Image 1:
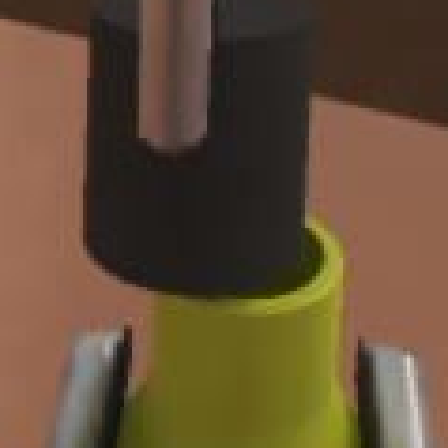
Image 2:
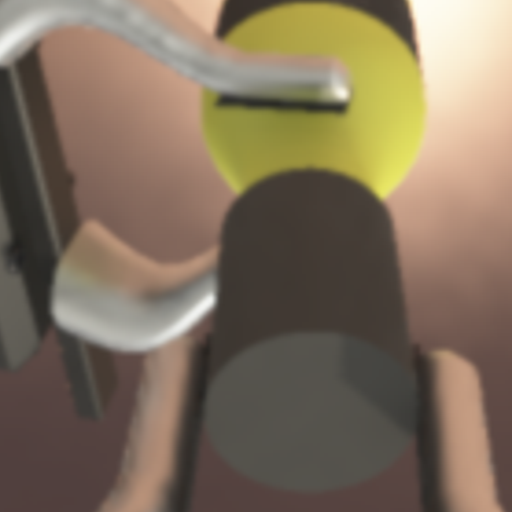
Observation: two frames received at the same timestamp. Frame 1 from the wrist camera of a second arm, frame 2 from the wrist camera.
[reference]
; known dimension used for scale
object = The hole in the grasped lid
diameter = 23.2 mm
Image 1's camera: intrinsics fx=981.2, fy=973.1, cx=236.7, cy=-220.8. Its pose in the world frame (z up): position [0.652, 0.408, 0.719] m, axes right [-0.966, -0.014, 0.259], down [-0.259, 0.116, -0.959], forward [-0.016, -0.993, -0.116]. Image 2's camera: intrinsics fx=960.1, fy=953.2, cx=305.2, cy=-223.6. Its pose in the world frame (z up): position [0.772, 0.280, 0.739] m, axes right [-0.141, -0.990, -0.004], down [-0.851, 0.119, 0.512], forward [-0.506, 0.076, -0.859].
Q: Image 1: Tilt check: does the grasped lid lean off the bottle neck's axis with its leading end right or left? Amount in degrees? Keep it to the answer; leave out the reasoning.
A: 0°
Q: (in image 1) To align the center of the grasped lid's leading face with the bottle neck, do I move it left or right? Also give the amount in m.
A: right, 0.0065 m
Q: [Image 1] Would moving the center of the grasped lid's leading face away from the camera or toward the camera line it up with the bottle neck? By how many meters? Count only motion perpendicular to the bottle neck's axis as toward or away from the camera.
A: toward, 0.0013 m
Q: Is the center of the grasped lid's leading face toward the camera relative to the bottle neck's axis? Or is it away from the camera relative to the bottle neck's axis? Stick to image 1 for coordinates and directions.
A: away
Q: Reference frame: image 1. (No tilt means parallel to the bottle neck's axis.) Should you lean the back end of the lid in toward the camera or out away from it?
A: toward
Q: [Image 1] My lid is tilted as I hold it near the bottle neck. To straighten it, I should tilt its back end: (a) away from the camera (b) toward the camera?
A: b
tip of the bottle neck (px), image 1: [247, 249]
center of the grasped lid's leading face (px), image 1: [193, 233]
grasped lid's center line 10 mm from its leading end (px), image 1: [196, 151]
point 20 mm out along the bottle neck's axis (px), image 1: [254, 88]
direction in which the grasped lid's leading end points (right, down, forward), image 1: [-0.05, 1.00, 0.07]
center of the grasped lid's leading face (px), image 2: [307, 237]
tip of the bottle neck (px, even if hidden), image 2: [305, 266]
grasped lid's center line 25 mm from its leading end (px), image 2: [311, 391]
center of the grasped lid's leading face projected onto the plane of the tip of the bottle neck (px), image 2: [307, 232]
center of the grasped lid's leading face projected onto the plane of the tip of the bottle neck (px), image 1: [193, 241]
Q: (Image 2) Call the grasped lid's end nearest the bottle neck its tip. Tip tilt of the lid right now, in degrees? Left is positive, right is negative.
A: +3°
